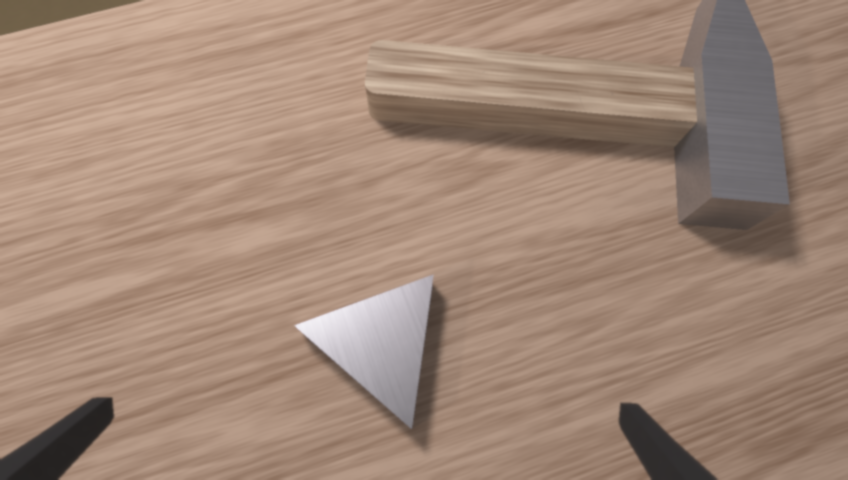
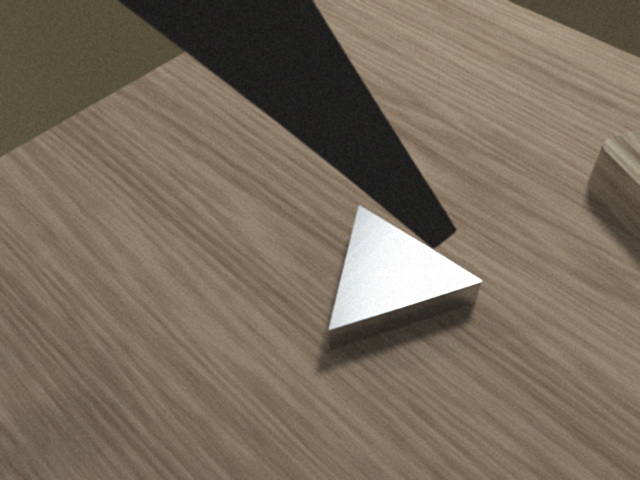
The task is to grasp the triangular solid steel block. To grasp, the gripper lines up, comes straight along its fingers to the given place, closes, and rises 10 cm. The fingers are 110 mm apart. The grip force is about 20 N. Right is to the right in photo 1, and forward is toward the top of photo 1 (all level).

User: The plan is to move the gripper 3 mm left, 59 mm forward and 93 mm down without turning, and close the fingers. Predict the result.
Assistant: The fingers miss it, and close on air.

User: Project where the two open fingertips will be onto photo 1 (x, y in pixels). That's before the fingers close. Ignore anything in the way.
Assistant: (245, 264) and (517, 268)

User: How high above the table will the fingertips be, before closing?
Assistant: 25 mm
